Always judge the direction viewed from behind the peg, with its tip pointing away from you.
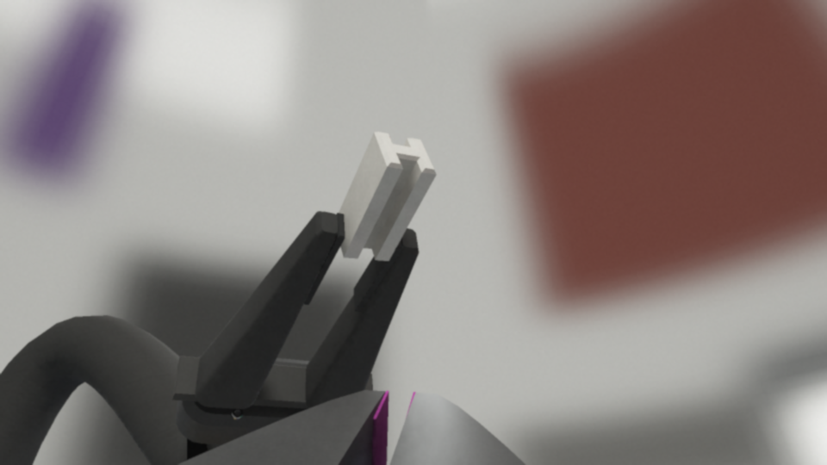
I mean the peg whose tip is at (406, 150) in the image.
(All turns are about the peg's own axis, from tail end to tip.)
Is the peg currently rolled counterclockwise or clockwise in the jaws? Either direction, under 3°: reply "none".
Clockwise

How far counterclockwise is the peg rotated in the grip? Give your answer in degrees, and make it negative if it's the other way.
-7
